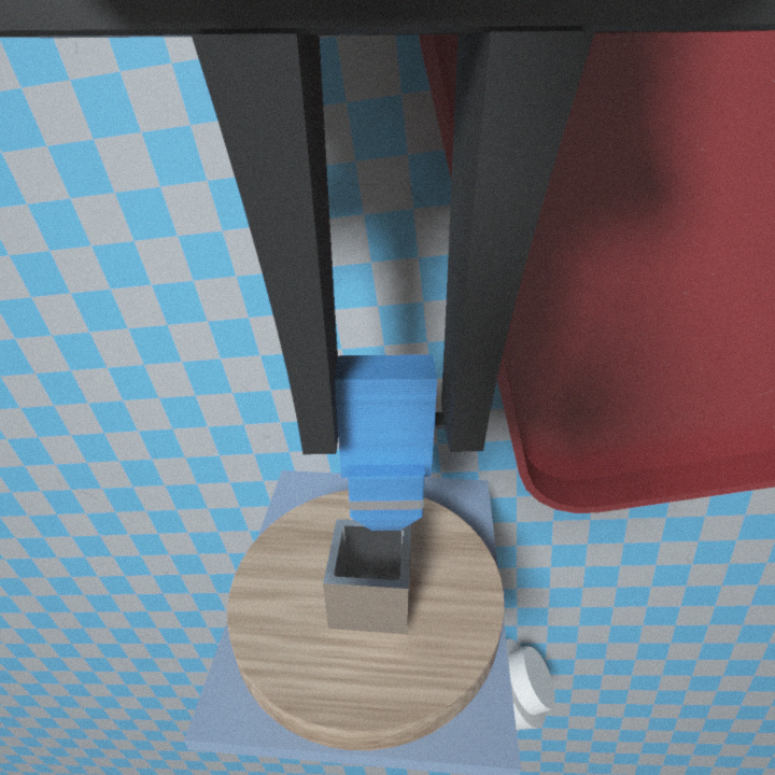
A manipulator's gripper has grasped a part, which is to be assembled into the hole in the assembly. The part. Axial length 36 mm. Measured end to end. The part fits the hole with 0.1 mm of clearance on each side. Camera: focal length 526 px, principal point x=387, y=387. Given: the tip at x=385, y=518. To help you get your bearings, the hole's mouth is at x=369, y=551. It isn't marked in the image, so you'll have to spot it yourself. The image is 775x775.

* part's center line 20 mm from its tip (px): x=385, y=442
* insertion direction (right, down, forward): [0.01, 0.84, 0.55]
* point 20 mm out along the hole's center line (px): x=367, y=484
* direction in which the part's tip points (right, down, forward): [0.00, 0.83, 0.55]
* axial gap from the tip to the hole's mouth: 12 mm
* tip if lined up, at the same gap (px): x=368, y=513
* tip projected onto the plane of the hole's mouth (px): x=386, y=556
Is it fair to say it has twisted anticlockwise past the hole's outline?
Yes
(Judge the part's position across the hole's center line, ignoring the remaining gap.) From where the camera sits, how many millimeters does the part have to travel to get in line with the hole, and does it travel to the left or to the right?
4 mm, to the left
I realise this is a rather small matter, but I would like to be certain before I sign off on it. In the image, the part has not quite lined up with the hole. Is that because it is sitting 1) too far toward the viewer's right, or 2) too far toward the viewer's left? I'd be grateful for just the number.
1
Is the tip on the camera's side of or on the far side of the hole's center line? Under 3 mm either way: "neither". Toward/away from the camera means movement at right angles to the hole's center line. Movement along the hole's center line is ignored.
neither
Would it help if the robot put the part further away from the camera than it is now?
Yes
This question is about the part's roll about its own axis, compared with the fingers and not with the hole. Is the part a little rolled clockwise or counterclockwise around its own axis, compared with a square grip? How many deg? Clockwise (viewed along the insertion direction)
0°
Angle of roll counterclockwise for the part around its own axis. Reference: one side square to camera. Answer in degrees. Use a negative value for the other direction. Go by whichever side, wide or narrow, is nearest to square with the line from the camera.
1
